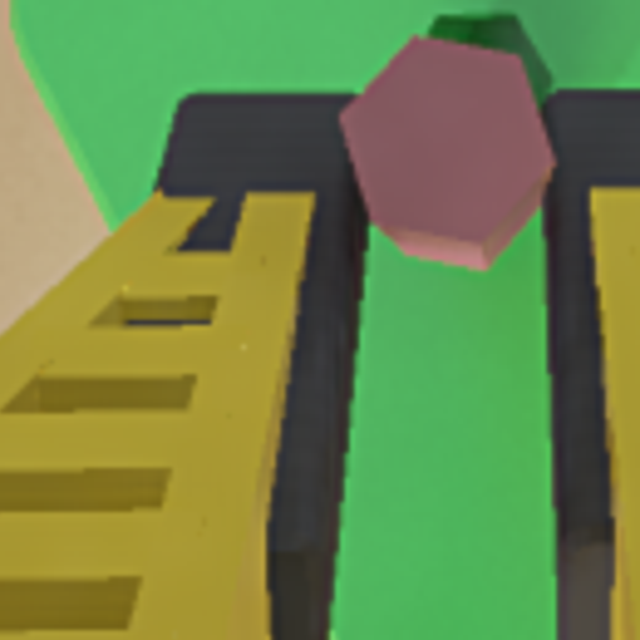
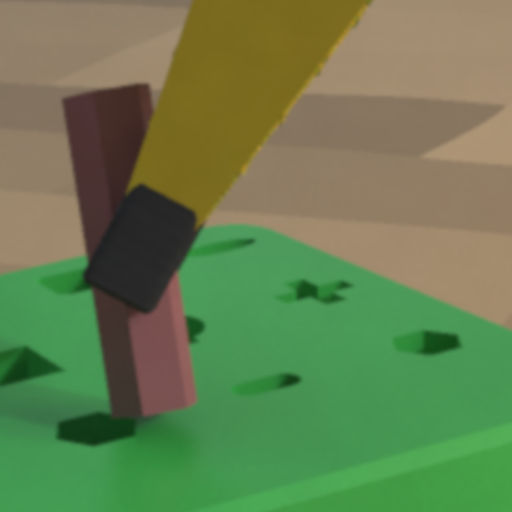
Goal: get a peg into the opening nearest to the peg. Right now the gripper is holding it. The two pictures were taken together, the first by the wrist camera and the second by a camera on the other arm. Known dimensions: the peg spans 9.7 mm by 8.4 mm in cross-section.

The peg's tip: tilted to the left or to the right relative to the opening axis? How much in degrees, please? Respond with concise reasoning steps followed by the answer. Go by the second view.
Tip at (154, 409)
30 mm back along its center line: (112, 132)
If it were straight, that would be at (140, 137)
The difference has a component of 27.7 px to the left
At about 9.68 px/mm, that's 27.7 / 9.68 = 2.9 mm
Its back end leans asin(2.9 / 30) = 6° that way, so its tip points to the right
Answer: right, 6°
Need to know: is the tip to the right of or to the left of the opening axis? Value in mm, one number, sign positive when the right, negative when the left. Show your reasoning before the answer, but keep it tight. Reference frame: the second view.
Tip at (154, 409), opening at (95, 428)
Gap along the axis ≈ 2.1 mm
Pushed straight in, it lands at (155, 427)
Its miss has a component of 59.7 px to the right
Scale that way ≈ 9.22 px/mm
Offset = 59.7 / 9.22 = 6.5 mm
Answer: 6.5
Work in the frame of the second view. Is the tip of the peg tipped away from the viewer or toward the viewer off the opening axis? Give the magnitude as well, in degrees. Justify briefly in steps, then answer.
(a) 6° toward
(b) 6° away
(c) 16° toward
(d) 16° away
If it were straight, the peg would be seen about 68° from end-on
It's seen about 84° from end-on
Its back end leans 84 - 68 = 16° away from the viewer, so its tip points toward the viewer
Answer: c
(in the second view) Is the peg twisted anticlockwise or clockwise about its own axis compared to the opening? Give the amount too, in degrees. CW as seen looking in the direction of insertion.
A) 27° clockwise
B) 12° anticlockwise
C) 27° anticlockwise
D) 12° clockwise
D
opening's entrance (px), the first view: (476, 83)
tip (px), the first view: (461, 192)
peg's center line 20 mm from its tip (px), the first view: (453, 165)
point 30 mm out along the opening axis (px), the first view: (296, 82)
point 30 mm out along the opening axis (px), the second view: (78, 161)
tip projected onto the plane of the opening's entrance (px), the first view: (471, 191)
